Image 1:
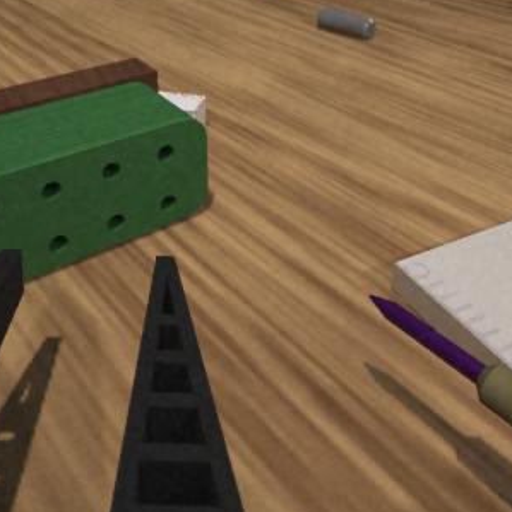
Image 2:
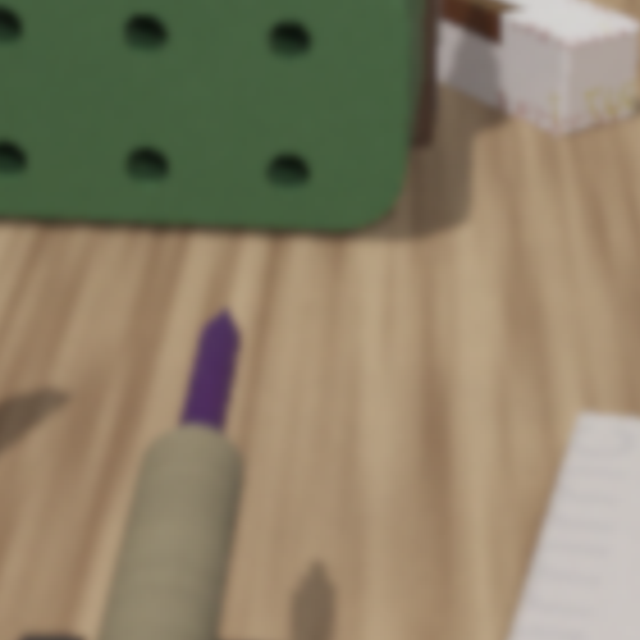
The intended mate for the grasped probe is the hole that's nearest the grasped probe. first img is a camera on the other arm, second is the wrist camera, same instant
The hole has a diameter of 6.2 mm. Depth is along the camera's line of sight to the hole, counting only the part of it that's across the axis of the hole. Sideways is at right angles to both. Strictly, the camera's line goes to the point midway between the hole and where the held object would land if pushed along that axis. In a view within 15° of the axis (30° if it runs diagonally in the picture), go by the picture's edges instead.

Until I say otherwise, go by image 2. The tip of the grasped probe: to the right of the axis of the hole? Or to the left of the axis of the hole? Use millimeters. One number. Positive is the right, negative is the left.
3.1
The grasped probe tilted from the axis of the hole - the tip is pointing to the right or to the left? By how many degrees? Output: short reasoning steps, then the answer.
Tip at [226, 309]
50 mm back along its center line: [166, 595]
If it were straight, that would be at [134, 595]
The difference has a component of 30.8 px to the right
At about 13.21 px/mm, that's 30.8 / 13.21 = 2.3 mm
Its tail end leans asin(2.3 / 50) = 3° that way, so its tip points to the left
Answer: left, 3 deg
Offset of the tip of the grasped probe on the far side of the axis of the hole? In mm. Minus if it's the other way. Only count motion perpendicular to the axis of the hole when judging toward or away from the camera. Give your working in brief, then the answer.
Image 2: tip at [226, 309], hole at [289, 41]
Image 1: tip at [369, 295], hole at [165, 153]
Let g be the gap along the axis, d the offset away from image 2's camera, and s the offset to the right in image 2
s ≈ 3.1 mm
In image 2 it looks 26.9 mm out along the axis: 0.34 g + 0.94 d - 0.01 s = 26.9
In image 1 it looks 56.9 mm out along the axis: 0.64 g + 0.42 d + 0.64 s = 56.9
Solving: g = 87.9 mm, d = -3.1 mm
Answer: -3.1
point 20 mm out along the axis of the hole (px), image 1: [197, 180]
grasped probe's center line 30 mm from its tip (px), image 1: [486, 378]
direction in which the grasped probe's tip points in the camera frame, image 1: [-0.61, -0.32, 0.72]
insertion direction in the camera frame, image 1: [-0.57, -0.33, 0.75]
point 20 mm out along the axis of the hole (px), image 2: [271, 91]
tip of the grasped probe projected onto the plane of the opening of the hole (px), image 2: [318, 26]
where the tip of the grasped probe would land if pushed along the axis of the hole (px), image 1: [175, 144]
